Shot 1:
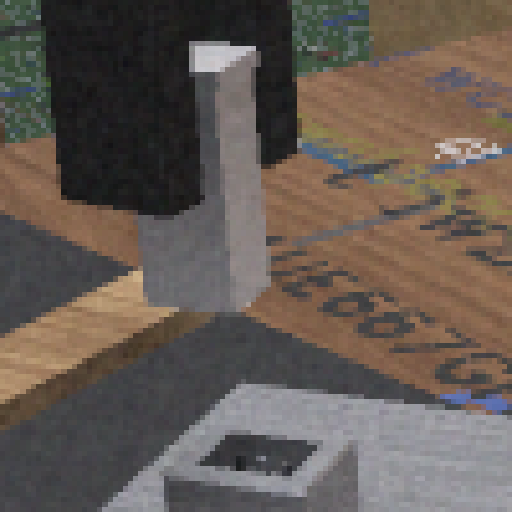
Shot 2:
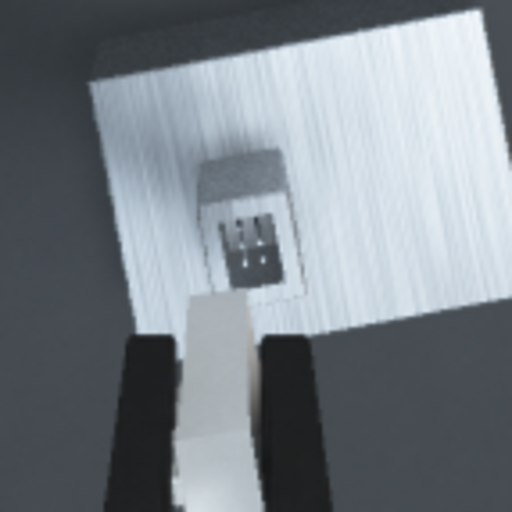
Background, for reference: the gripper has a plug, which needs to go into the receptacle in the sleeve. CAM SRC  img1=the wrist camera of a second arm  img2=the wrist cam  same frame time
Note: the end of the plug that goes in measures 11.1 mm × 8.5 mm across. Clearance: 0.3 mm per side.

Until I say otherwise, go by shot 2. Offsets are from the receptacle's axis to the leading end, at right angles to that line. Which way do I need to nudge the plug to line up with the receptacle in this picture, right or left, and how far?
Right, 4.7 mm
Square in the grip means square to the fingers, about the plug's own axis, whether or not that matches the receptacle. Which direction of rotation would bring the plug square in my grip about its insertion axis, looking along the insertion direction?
Clockwise
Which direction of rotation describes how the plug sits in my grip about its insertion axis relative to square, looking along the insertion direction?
Counterclockwise
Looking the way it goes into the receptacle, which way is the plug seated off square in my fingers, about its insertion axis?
Counterclockwise
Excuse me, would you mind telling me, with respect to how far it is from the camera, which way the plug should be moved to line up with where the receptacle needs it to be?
Farther from the camera
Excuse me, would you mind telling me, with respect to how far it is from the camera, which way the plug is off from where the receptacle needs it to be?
Too near the camera
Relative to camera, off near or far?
Near
